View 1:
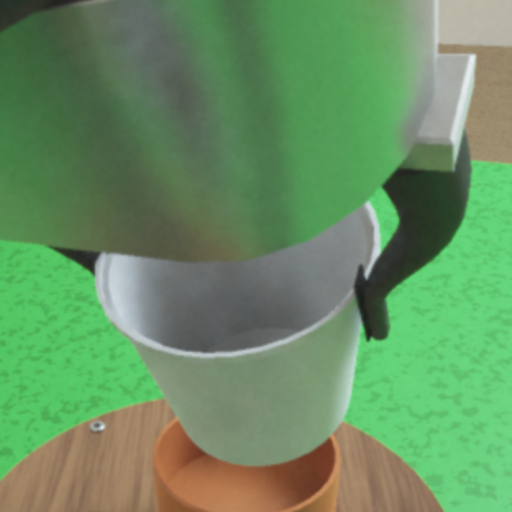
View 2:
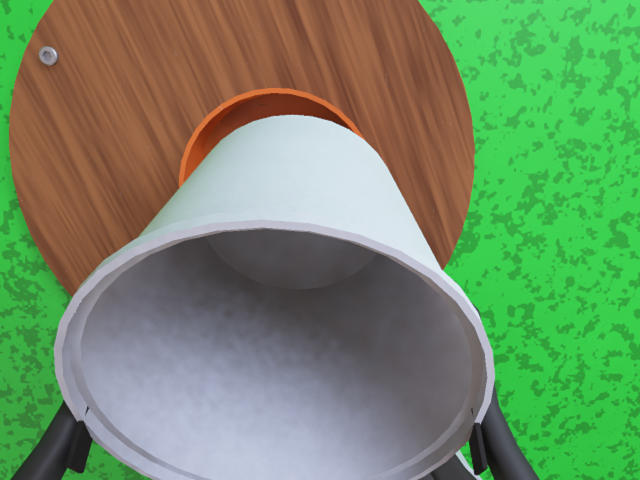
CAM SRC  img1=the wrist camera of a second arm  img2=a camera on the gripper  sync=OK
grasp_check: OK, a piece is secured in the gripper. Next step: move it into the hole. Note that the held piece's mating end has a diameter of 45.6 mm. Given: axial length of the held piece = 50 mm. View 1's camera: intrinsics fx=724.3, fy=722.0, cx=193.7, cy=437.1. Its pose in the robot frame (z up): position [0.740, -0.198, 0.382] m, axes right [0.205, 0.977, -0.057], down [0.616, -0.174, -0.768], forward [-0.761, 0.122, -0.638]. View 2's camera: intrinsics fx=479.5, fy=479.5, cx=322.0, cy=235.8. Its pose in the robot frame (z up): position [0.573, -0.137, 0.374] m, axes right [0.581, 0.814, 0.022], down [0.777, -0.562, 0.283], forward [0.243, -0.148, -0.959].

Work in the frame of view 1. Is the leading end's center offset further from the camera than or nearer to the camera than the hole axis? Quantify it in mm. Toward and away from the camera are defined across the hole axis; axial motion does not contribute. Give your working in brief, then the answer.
Leading end at [262, 392], hole at [245, 452]
Gap along the axis ≈ 22.7 mm
Pushed straight in, it lands at [262, 457]
Its miss has a component of 5.2 px nearer to the camera
Scale that way ≈ 2.3 px/mm
Offset = 5.2 / 2.3 = 2.3 mm
Final answer: 2.3 mm nearer

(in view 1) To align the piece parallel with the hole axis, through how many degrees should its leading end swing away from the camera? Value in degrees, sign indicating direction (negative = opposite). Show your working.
If it were straight, the piece would be seen about 54° from end-on
It's seen about 38° from end-on
Its back end leans 54 - 38 = 16° nearer to the camera, so its leading end points further from the camera
Final answer: -16

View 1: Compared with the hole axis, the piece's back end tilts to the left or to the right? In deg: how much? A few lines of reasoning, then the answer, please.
Leading end at [262, 392]
30 mm back along its center line: [246, 314]
If it were straight, that would be at [262, 290]
The difference has a component of 16.8 px to the left
At about 4.3 px/mm, that's 16.8 / 4.3 = 3.9 mm
Its back end leans asin(3.9 / 30) = 7° that way, so its leading end points to the right
Final answer: 7 degrees left
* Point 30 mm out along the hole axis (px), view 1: [243, 365]
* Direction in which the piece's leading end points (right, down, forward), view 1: [0.20, 0.55, 0.81]
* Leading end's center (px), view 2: [295, 212]
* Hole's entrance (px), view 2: [278, 191]
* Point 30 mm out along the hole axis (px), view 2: [269, 218]
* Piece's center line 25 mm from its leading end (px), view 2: [288, 283]
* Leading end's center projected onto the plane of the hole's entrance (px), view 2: [298, 192]

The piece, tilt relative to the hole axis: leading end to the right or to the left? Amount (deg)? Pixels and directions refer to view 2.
1 degree right
